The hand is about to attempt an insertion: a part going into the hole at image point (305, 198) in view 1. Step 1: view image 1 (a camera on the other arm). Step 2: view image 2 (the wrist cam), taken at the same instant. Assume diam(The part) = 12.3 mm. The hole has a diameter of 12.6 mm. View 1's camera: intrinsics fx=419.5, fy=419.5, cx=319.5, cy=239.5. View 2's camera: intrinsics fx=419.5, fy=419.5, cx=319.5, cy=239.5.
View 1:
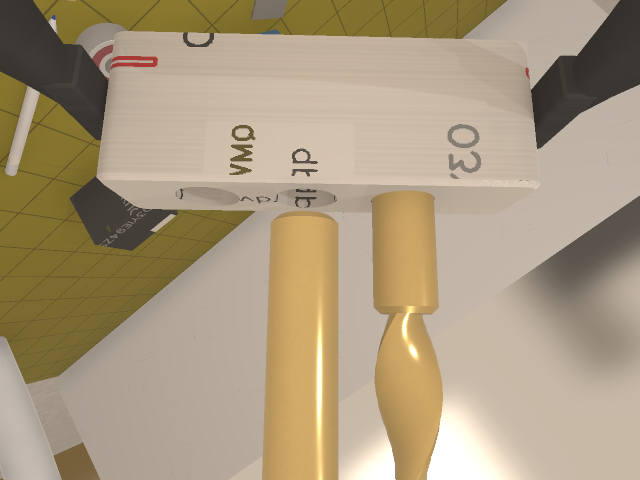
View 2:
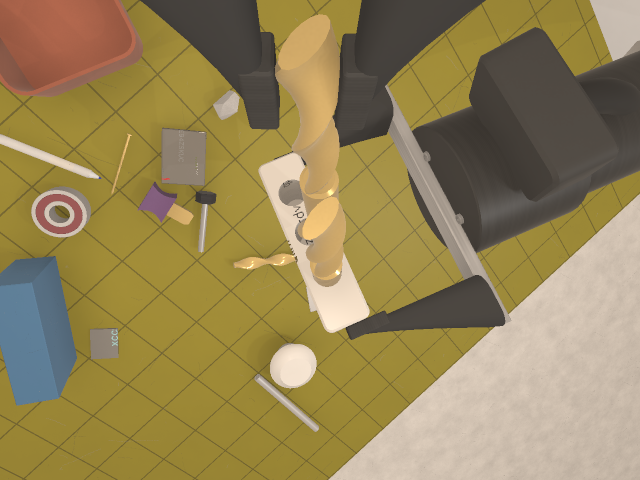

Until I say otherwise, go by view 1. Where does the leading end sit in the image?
[304, 218]
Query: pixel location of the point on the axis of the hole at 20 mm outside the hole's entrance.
[303, 298]
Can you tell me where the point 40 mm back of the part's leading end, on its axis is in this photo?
[300, 455]
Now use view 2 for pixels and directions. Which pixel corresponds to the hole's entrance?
[309, 231]
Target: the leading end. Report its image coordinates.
[323, 222]
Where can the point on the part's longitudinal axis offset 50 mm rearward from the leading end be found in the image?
[319, 179]
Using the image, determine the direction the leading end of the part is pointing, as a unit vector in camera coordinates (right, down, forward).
[0.04, 0.22, 0.97]
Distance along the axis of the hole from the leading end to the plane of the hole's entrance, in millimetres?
5.9 mm
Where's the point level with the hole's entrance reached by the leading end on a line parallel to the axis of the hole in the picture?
[323, 225]
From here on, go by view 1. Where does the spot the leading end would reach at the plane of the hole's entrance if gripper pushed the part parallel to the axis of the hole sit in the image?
[305, 187]
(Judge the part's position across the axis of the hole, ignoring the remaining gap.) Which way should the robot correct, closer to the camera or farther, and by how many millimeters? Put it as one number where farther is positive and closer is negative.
+6.9 mm
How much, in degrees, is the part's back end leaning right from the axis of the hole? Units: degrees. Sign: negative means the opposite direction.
0
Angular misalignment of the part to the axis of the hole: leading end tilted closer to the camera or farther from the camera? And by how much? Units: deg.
0 degrees
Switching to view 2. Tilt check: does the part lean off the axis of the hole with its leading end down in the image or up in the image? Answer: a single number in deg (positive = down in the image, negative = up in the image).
0
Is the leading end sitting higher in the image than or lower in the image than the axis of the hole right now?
Higher
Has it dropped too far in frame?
No
